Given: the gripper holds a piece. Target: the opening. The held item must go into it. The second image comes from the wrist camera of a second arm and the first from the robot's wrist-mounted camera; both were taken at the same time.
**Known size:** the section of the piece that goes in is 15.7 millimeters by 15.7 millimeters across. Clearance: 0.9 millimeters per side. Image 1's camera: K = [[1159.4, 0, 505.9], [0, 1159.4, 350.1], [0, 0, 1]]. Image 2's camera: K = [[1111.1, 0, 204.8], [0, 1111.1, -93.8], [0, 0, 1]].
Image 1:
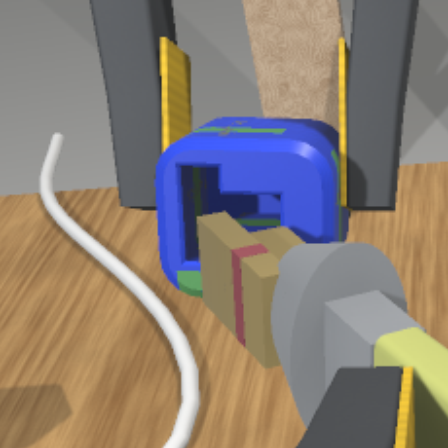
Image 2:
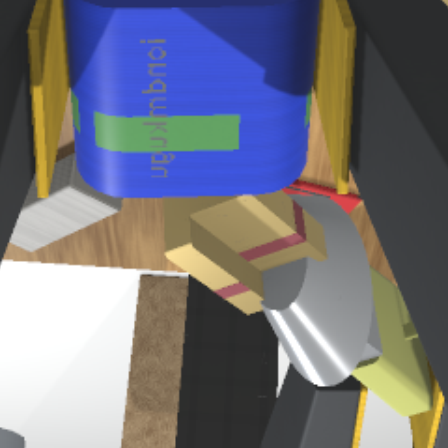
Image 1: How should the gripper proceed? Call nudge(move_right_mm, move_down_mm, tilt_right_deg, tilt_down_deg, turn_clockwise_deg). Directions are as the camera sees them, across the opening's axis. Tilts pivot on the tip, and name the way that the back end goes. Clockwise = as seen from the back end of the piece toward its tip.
nudge(-4.4, -2.8, -32, -12, 2)
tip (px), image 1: [242, 249]
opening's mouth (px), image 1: [231, 215]
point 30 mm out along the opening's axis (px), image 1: [197, 253]
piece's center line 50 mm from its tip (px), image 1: [387, 385]
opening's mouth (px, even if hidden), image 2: [174, 133]
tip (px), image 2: [204, 192]
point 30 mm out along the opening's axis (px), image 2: [175, 270]
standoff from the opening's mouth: 15 mm
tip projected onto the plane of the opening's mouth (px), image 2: [204, 120]
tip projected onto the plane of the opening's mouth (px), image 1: [256, 230]

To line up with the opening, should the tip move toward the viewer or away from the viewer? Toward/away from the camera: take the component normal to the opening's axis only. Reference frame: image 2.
toward

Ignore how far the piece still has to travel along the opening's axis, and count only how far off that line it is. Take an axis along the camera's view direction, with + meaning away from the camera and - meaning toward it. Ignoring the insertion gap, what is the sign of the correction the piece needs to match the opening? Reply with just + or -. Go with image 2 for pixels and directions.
-

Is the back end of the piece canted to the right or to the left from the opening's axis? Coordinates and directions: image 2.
right
